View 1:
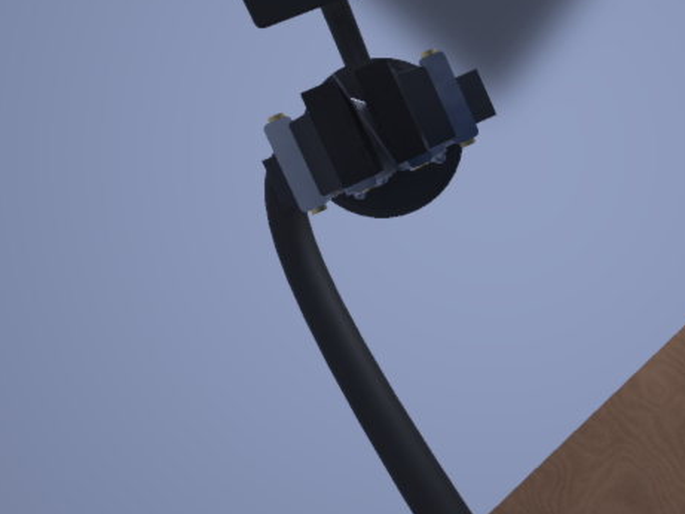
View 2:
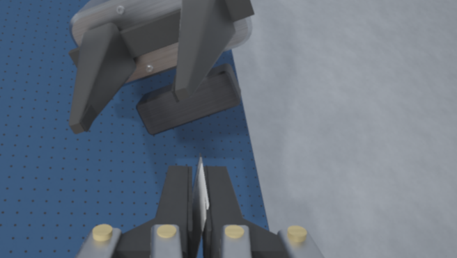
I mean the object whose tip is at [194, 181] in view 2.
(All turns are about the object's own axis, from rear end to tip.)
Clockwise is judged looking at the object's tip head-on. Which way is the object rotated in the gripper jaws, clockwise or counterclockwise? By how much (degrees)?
Counterclockwise, 10.0°
